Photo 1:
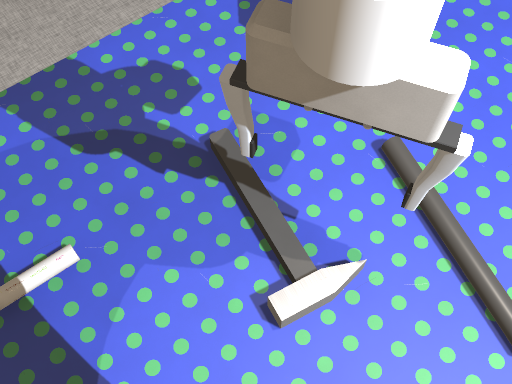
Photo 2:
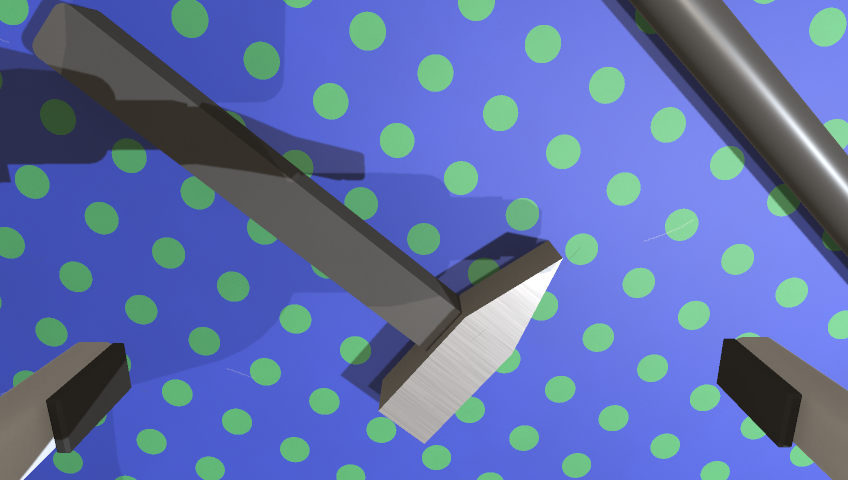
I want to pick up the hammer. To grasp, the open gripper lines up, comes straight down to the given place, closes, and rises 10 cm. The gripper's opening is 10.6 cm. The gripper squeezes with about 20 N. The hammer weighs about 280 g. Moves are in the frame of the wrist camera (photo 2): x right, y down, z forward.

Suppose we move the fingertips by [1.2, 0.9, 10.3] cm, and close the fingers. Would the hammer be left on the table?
No

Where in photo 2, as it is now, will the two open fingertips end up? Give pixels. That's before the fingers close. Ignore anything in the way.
[310, 325] and [600, 323]
